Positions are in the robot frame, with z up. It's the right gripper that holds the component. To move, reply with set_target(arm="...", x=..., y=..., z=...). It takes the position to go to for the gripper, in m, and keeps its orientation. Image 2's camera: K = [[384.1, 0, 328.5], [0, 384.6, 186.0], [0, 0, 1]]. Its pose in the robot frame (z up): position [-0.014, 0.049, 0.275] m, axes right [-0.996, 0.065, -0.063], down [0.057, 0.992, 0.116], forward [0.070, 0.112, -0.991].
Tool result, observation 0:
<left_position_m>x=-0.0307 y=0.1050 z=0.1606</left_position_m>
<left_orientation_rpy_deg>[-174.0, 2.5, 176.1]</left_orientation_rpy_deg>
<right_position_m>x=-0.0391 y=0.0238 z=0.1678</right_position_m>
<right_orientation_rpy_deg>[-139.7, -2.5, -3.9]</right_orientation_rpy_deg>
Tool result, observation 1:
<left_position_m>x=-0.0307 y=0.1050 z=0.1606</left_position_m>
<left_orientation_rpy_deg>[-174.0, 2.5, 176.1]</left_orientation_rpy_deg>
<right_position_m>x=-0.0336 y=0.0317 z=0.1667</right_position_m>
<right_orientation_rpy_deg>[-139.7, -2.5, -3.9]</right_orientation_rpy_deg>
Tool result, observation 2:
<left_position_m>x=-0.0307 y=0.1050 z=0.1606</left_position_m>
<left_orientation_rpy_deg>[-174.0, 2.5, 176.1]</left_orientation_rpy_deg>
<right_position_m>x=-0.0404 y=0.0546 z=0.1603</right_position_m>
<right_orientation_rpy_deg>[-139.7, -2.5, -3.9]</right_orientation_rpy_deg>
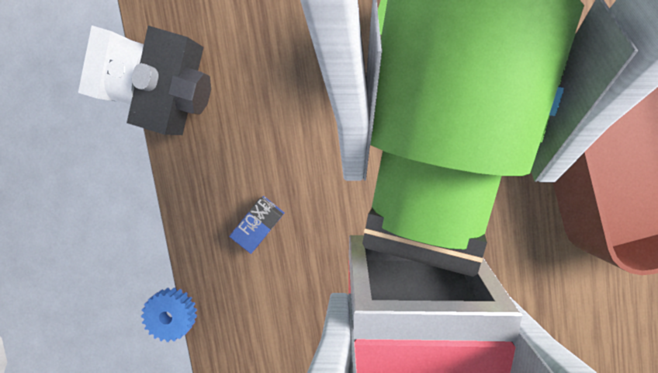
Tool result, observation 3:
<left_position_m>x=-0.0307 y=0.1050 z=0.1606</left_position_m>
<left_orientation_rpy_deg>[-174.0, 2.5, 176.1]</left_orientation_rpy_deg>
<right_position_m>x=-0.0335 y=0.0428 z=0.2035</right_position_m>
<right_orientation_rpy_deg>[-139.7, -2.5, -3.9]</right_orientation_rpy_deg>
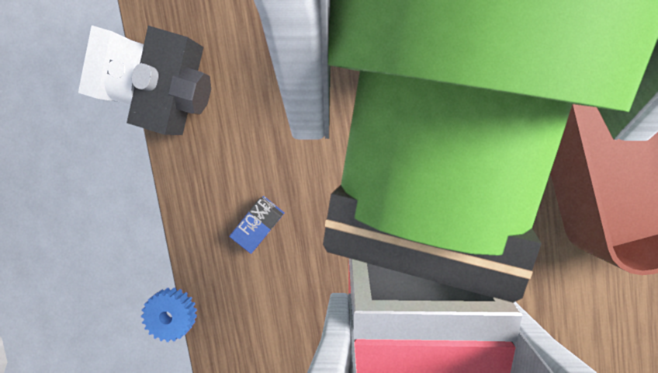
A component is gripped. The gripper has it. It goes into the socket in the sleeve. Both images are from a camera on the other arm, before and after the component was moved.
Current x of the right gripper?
-0.0335
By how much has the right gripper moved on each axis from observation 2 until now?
x=0.0069 y=-0.0118 z=0.0432
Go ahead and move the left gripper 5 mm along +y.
set_target(arm="left", x=-0.0307, y=0.1100, z=0.1606)
